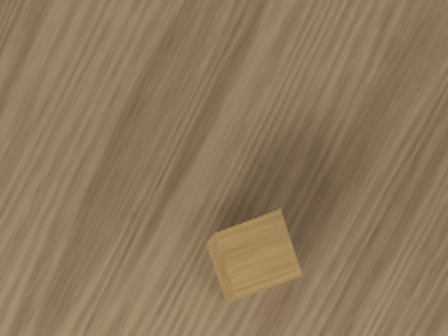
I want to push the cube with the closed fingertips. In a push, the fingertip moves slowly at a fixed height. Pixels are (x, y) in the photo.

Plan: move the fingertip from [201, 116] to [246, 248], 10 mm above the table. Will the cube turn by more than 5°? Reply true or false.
false

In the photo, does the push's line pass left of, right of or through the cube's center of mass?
Through it

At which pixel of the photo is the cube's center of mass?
[252, 258]

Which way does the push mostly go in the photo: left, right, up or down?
down
